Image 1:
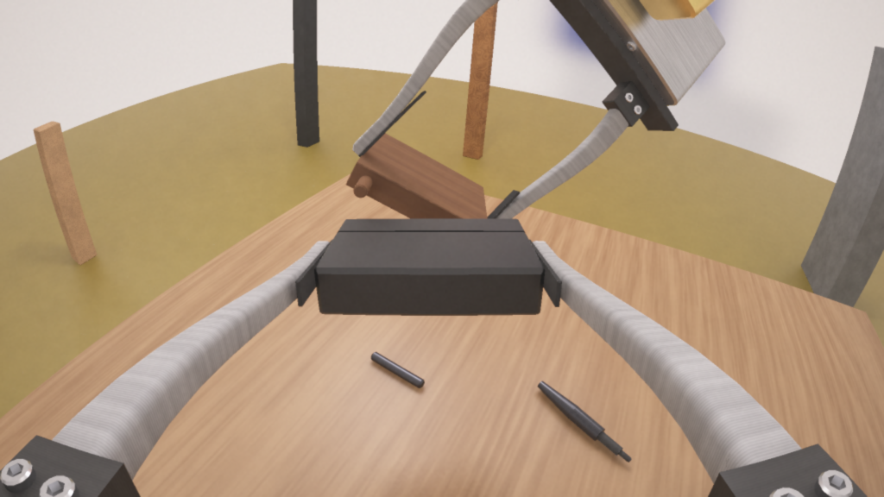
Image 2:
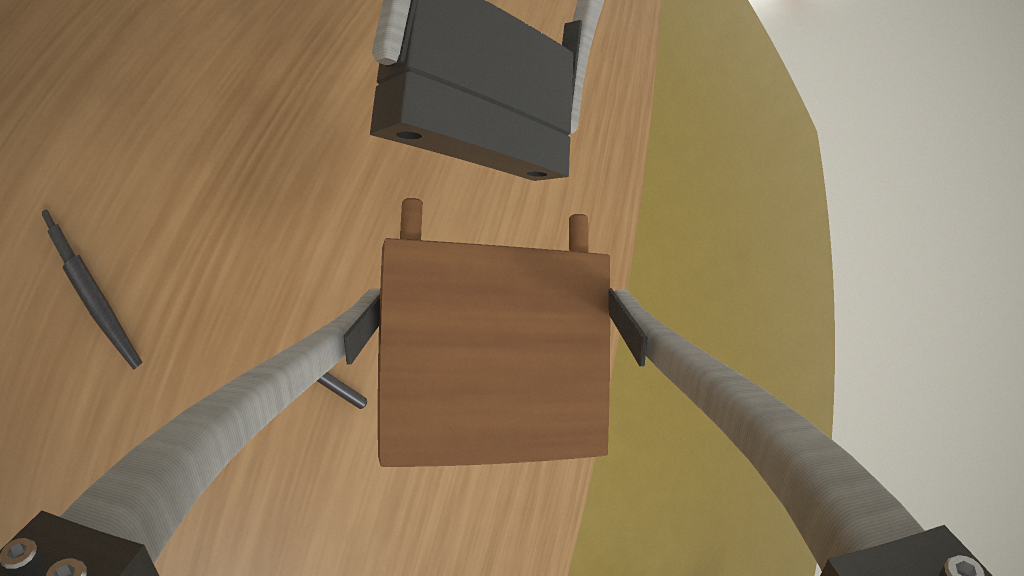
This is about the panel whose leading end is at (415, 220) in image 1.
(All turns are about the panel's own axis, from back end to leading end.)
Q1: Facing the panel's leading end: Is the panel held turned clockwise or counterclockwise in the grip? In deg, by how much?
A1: Counterclockwise, 17°
